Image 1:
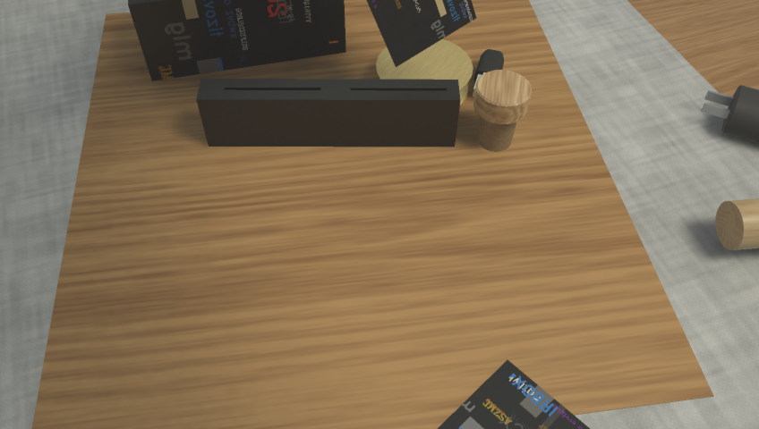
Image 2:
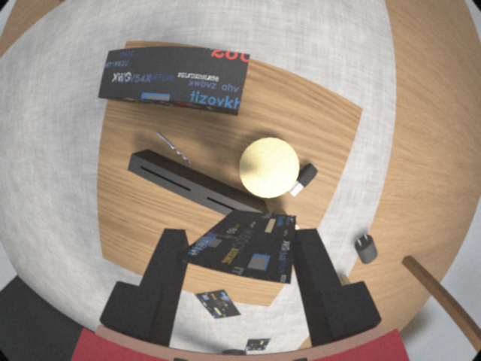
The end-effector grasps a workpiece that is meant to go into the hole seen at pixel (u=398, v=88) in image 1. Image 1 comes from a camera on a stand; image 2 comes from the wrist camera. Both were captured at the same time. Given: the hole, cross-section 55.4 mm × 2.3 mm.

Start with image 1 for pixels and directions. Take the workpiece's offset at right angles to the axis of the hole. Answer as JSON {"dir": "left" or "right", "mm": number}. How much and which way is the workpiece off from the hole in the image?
{"dir": "right", "mm": 20.0}
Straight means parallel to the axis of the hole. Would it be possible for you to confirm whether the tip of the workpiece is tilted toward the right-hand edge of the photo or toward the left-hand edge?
It is tilted toward the right-hand edge.
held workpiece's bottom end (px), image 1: (436, 42)
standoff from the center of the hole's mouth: 20.4 mm
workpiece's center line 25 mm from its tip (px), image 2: (258, 223)
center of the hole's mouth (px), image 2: (233, 209)
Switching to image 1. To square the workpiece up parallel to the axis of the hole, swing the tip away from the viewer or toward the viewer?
toward
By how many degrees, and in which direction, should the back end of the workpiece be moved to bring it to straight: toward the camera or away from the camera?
2°, away from the camera
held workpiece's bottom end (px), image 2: (264, 213)
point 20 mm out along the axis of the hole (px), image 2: (233, 219)
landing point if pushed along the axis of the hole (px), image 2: (261, 203)
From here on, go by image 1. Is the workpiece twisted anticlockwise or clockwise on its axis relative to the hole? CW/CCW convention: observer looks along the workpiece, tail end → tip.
anticlockwise
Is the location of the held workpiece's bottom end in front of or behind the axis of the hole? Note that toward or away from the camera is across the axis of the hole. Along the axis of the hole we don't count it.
behind
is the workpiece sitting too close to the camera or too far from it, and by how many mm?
too far from the camera, 17.8 mm
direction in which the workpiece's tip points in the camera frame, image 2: [0.30, -0.13, 0.94]
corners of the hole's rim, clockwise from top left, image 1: (350, 87), (446, 87), (446, 90), (350, 90)
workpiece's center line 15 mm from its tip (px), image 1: (428, 21)
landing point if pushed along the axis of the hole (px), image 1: (433, 70)
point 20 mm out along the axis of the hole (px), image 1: (399, 61)
